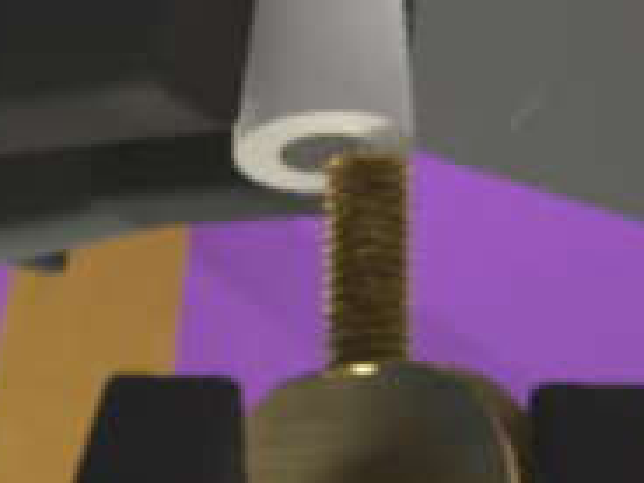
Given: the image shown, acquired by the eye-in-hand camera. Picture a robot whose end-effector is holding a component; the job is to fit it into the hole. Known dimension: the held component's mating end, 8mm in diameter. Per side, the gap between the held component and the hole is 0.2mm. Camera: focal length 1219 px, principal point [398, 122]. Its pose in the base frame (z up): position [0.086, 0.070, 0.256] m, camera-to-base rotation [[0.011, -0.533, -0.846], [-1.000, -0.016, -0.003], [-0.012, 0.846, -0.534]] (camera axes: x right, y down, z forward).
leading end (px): [369, 164]
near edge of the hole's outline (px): [323, 132]
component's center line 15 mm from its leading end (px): [369, 334]
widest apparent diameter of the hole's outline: 95 px
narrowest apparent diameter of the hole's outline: 41 px
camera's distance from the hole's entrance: 10.7 cm
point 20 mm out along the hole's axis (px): [337, 377]
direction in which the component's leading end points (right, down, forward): [-0.01, -0.94, 0.34]
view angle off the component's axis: 72°
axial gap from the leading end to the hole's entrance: 1.0 mm
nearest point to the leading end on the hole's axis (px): [326, 164]
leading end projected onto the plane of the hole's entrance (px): [368, 153]
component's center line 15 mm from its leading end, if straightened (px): [380, 328]

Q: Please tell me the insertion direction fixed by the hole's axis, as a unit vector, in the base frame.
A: [0.09, 0.09, -0.99]

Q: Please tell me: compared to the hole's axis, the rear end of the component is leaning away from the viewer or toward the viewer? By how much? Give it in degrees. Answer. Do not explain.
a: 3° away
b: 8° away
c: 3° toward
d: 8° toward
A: b

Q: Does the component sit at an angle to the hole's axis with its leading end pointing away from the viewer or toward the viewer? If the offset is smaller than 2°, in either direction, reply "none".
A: toward

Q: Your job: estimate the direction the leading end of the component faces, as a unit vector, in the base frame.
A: [0.22, 0.02, -0.98]

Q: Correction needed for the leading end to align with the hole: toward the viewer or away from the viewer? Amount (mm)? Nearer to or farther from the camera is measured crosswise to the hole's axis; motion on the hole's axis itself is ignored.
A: 0.5 mm toward

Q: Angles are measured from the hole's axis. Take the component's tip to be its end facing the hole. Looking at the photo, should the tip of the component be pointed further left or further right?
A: It should be pointed further left.

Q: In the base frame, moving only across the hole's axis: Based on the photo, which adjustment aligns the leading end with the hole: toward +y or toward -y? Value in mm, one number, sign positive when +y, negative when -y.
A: 3.7

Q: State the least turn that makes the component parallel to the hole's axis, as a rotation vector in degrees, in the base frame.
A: [4, 7, 1]
